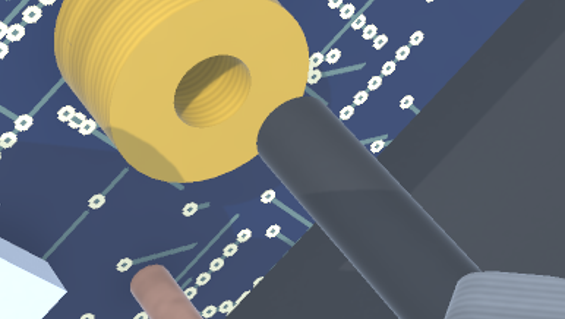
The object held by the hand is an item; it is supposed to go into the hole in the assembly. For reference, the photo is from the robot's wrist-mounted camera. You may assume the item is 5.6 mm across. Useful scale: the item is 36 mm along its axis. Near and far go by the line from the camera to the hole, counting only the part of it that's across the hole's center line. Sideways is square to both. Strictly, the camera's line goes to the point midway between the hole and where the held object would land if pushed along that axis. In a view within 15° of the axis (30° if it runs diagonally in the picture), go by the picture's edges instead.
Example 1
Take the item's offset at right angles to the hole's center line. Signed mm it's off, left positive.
-2.3 mm

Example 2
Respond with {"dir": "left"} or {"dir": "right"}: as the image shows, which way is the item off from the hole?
{"dir": "right"}

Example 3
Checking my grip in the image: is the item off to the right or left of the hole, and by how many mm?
Right, 2.3 mm
